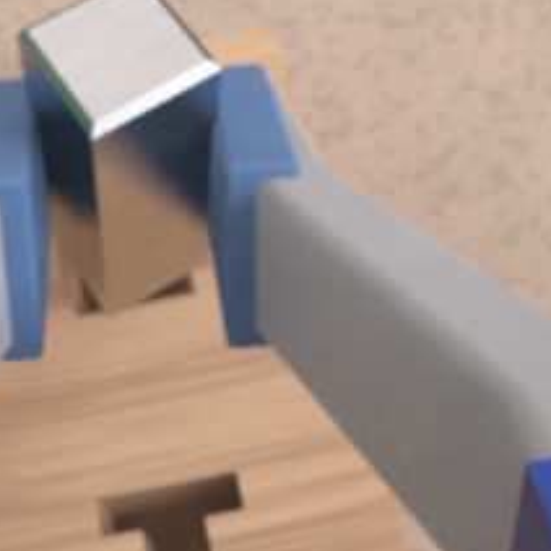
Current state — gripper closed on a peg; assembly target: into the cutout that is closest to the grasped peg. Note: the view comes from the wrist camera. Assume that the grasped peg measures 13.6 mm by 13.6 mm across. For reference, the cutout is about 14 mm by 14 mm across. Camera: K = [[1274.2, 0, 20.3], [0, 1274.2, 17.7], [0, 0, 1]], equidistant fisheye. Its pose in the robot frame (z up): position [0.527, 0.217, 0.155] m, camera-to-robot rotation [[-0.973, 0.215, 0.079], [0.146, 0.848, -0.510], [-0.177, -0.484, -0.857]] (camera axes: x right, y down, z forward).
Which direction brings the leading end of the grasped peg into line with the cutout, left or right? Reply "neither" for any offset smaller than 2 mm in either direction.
neither
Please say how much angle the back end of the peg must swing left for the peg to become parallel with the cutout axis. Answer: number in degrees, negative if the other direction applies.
6
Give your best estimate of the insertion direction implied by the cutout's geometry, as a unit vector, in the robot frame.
[0.00, 0.00, -1.00]
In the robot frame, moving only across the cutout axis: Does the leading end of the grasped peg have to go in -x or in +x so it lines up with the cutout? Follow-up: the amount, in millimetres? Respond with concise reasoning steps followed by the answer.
Move right ≈ -0.9 mm, along [-0.99, -0.11, 0.00]
Move away from the camera ≈ 2.1 mm, along [0.11, -0.99, 0.00]
x: -0.9 × -0.99 + 2.1 × 0.11 = 1.1 mm
Answer: 1.1 mm +x
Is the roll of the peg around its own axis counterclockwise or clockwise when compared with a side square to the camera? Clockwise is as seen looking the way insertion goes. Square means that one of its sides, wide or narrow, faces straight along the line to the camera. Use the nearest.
Counterclockwise
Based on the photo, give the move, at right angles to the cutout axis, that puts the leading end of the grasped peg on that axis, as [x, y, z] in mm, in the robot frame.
[1.2, -2.0, 0.0]
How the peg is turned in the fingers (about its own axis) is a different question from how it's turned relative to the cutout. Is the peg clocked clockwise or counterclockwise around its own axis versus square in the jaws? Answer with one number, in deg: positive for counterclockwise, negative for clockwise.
29
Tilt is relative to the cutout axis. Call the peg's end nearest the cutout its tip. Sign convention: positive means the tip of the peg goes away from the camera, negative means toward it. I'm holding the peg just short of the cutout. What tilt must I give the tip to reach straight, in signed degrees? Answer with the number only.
6
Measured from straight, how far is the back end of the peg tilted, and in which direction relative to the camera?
6°, away from the camera
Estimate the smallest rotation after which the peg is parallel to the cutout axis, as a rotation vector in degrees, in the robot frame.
[-7, 6, 0]
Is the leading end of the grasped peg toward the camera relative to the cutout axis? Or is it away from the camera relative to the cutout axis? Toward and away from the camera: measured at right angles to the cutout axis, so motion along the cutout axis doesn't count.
Toward
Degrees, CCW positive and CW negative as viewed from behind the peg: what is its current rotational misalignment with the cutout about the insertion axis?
22°
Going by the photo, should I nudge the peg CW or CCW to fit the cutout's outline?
Nudge it 22° CW.
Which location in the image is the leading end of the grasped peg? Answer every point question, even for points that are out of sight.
(129, 248)
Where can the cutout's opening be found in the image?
(121, 249)
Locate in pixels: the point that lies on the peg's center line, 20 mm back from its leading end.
(124, 163)
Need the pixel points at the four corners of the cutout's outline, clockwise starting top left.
(56, 208), (166, 185), (188, 290), (74, 314)
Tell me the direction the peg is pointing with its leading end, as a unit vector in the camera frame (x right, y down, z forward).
[0.10, 0.60, 0.80]
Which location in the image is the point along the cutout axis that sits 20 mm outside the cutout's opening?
(101, 190)
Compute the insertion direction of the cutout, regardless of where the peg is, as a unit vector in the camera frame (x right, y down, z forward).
[0.18, 0.48, 0.86]
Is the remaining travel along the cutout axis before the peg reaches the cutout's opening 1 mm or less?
No
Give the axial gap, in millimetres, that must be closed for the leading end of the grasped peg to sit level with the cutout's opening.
5.2 mm
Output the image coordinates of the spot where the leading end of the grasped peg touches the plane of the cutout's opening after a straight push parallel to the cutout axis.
(133, 262)
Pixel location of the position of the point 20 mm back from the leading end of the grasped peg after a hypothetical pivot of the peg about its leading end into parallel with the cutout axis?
(109, 186)
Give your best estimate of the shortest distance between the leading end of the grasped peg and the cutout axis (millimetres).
2.3
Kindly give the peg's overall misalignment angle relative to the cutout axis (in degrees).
9
